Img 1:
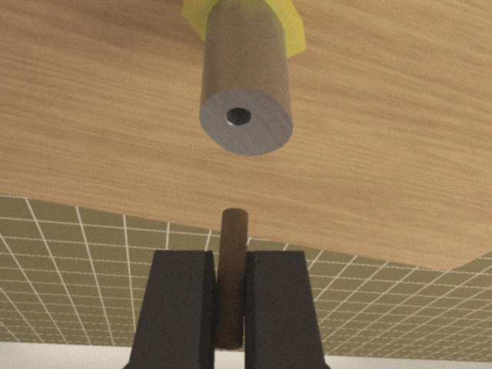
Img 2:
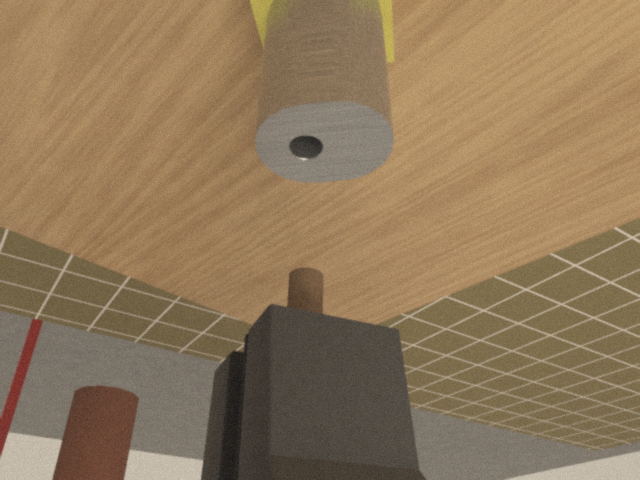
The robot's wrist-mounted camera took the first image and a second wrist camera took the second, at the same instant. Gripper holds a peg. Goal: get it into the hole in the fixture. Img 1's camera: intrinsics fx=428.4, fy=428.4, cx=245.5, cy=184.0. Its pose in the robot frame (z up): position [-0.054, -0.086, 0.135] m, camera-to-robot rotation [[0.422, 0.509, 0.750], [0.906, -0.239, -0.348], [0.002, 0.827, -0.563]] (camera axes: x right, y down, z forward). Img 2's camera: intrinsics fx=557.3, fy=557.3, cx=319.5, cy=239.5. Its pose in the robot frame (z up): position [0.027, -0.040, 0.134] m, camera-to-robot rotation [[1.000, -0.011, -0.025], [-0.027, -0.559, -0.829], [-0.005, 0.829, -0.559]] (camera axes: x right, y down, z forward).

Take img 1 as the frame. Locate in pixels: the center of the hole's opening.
[238, 117]
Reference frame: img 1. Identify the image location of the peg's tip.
[235, 214]
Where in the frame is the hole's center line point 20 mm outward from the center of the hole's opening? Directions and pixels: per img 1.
[238, 178]
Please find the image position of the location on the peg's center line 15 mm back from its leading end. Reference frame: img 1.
[231, 276]
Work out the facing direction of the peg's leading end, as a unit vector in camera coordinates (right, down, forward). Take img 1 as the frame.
[0.04, -0.83, 0.56]
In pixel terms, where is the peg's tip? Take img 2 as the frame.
[306, 275]
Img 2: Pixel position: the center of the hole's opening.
[306, 147]
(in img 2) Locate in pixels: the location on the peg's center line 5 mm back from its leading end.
[305, 301]
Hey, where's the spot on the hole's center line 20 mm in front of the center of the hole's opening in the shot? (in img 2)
[303, 228]
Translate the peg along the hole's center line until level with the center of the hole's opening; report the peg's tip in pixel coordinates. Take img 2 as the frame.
[308, 151]
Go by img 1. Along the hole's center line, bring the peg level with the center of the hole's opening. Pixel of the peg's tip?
[236, 119]
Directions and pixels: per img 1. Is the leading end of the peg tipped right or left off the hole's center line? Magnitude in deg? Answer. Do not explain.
2.3 degrees right
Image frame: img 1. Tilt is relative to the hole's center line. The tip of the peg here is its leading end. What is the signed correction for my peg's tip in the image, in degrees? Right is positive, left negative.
-2.3°
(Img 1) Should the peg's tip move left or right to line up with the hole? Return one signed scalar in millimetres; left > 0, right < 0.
-1
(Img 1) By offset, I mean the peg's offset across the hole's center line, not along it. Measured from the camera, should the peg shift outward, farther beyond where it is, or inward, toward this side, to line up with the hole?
Inward
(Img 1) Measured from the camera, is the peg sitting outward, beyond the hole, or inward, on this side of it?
Outward
